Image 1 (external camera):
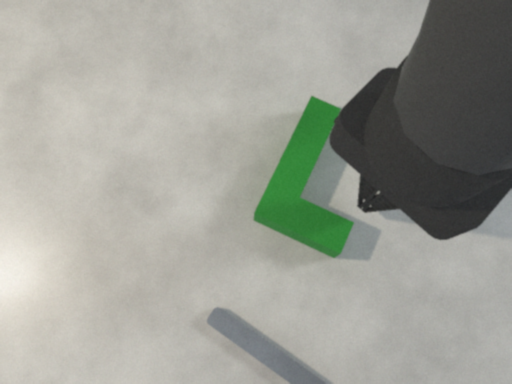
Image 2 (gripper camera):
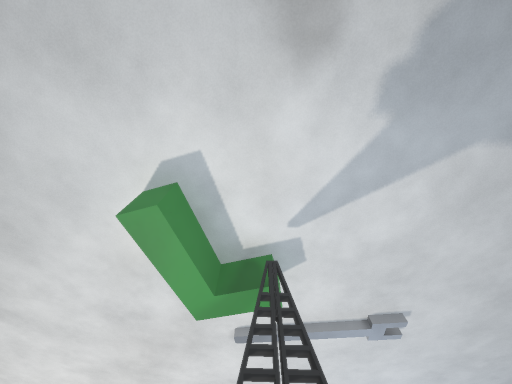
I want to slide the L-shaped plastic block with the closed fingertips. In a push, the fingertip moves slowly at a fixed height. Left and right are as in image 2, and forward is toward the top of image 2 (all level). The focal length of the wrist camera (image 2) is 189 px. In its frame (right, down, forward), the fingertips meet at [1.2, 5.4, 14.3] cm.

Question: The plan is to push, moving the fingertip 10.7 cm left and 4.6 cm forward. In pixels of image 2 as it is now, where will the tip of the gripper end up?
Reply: [108, 211]

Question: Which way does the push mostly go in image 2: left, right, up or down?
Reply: left

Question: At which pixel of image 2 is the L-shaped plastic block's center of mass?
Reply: [207, 266]

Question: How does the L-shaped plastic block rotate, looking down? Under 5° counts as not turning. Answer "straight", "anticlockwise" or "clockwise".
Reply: anticlockwise
